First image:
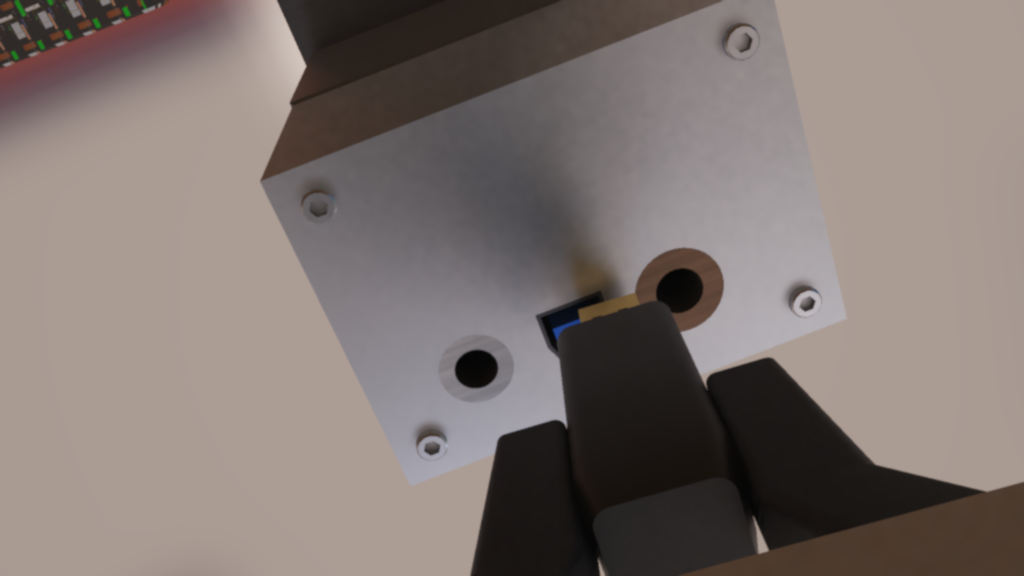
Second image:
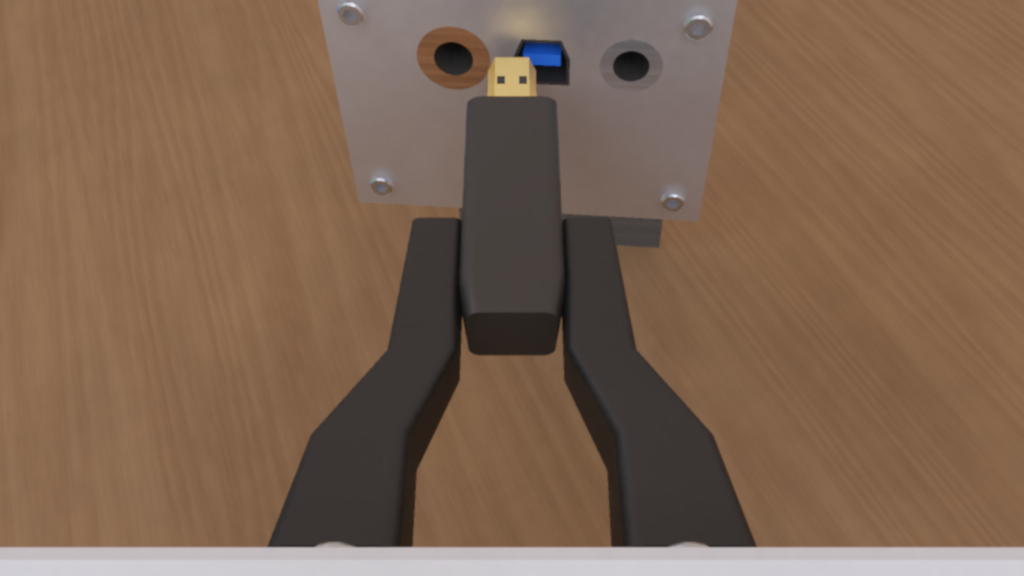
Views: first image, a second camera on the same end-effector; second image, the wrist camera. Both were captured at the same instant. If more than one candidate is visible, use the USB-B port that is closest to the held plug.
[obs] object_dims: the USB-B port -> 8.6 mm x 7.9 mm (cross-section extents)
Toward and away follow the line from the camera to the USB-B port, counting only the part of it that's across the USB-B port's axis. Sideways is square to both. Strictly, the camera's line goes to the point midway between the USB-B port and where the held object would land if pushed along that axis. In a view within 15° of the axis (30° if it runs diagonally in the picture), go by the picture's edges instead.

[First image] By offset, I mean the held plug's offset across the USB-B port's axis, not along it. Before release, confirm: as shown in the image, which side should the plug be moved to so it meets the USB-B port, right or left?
Left
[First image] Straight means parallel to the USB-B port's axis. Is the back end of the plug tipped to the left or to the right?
left
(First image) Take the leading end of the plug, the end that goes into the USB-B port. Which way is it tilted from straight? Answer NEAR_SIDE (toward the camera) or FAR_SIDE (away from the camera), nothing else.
FAR_SIDE
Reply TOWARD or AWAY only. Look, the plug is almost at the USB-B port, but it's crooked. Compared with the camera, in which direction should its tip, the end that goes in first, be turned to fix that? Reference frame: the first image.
TOWARD
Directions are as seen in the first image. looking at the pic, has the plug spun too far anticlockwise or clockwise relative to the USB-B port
clockwise
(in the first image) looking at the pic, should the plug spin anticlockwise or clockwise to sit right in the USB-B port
anticlockwise
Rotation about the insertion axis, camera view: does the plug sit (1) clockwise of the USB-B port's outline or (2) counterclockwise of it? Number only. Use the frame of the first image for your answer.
1
